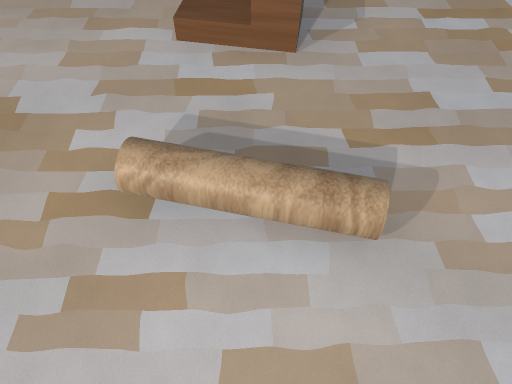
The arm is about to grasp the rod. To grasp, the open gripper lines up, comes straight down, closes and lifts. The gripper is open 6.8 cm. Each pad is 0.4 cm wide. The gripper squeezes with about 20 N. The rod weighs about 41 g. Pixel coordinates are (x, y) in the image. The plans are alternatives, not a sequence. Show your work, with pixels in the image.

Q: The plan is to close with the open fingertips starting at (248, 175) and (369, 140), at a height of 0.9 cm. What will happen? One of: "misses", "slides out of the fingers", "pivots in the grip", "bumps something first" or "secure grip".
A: Way in: a finger hits the rod at (242, 157).
Answer: bumps something first

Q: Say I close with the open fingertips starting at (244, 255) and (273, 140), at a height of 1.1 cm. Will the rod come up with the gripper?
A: Way in: clear.
The fingers overlap it by 1.6 cm from their tips.
Width at the pads: 2.6 cm
Once gripped, the pads press on it head-on.
Weight: about 41 g
Center of mass: (250, 186), 0.5 cm horizontally from the middle of where it's gripped
The pads can hold that.
Answer: Yes.

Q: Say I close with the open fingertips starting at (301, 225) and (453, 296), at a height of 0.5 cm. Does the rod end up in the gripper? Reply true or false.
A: Way in: a finger hits the rod at (299, 193).
Answer: false

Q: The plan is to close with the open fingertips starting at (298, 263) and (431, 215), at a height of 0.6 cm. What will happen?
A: Way in: clear.
The fingers overlap it by 1.8 cm from their tips.
They meet a corner or a slope.
That's too steep for friction to hold.
Answer: It slips out as the fingers close.

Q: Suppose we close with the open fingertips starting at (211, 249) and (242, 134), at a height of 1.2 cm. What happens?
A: Way in: clear.
The fingers overlap it by 1.5 cm from their tips.
Width at the pads: 2.6 cm
Once gripped, the pads press on it head-on.
Weight: about 41 g
Center of mass: (250, 186), 1.0 cm horizontally from the middle of where it's gripped
The pads can hold that.
Answer: It's held firmly, and lifts cleanly.

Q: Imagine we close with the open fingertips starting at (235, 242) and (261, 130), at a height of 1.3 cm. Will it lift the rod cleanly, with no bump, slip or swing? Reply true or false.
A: Way in: clear.
The fingers overlap it by 1.4 cm from their tips.
Width at the pads: 2.6 cm
Once gripped, the pads press on it head-on.
Weight: about 41 g
Center of mass: (250, 186), 0.1 cm horizontally from the middle of where it's gripped
The pads can hold that.
Answer: true

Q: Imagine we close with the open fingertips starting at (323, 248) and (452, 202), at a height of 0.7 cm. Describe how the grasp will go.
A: Way in: clear.
The fingers overlap it by 1.9 cm from their tips.
They only catch its edge, so the first finger pushes it aside.
Answer: A finger catches its edge, and pushes it aside.
